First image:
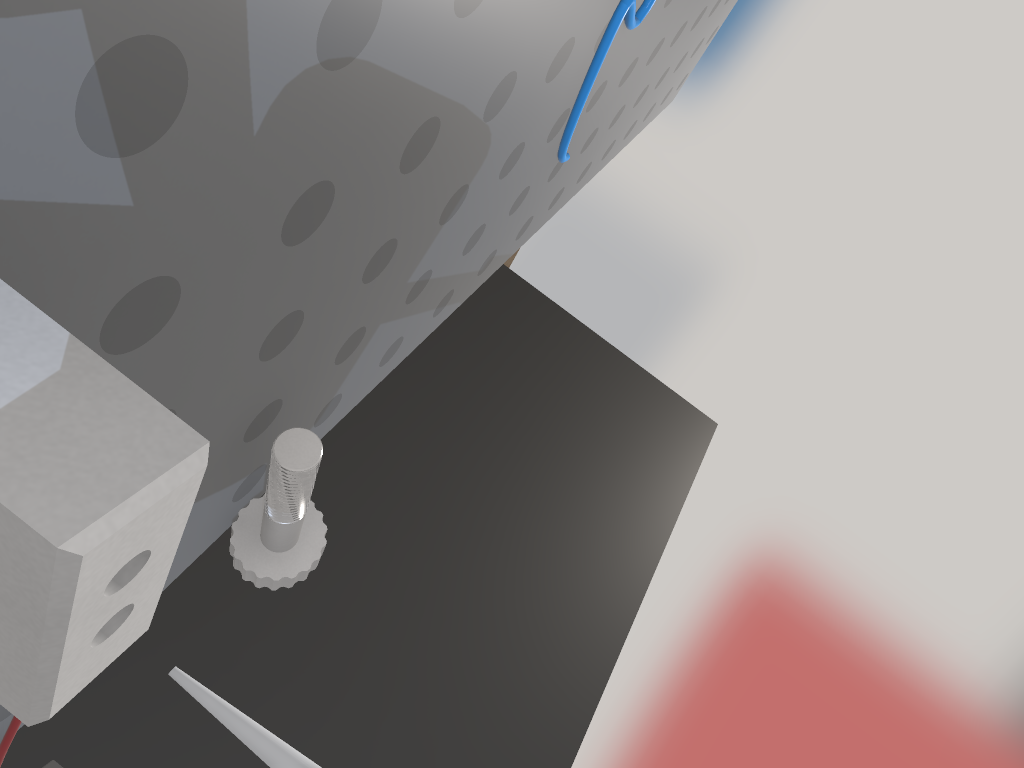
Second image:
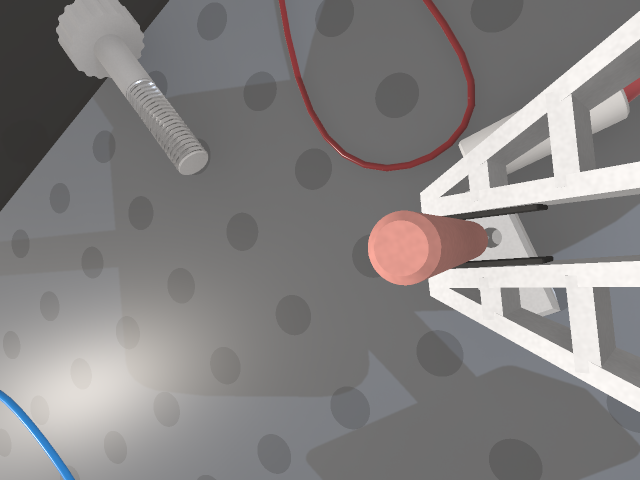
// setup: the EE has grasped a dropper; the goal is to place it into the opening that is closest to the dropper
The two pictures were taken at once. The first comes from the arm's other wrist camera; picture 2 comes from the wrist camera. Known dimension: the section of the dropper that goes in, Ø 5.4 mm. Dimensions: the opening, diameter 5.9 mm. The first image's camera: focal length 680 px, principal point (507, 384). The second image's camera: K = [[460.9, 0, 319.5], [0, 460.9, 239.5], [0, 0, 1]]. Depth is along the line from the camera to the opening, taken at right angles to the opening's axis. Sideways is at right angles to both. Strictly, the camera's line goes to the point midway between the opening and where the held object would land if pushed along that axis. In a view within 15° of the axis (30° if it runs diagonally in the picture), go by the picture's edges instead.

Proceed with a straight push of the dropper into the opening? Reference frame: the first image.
Yes. It's lined up and straight, so push it straight in.
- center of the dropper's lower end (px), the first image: (172, 670)
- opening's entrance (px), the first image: (113, 625)
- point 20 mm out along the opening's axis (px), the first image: (246, 732)
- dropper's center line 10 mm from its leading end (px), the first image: (239, 723)
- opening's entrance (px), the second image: (490, 237)
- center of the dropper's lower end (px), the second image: (487, 237)
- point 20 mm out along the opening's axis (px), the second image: (483, 238)
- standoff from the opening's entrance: 8.7 mm
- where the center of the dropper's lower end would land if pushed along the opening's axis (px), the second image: (490, 237)
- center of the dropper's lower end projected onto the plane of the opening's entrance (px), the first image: (114, 624)
